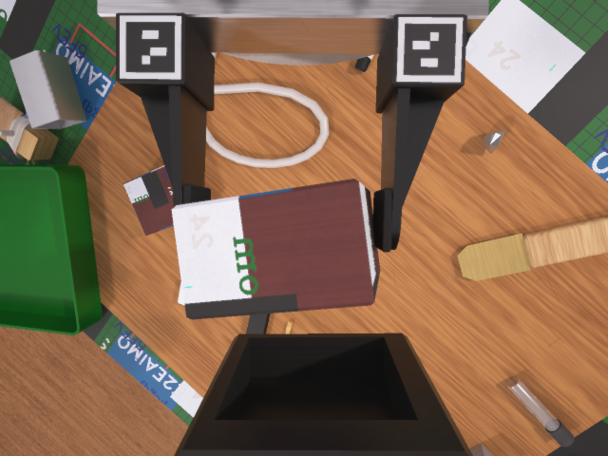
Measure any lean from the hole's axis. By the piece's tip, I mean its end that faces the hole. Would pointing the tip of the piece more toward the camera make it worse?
Yes
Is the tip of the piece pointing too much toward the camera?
Yes
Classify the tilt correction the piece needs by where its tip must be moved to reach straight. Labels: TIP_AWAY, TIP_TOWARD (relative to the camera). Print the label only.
TIP_AWAY
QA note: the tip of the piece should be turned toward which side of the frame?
Left
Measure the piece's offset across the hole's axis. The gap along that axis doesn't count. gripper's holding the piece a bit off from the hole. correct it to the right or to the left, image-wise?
to the right
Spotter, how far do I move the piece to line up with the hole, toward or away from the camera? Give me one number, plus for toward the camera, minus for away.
-4.5 mm
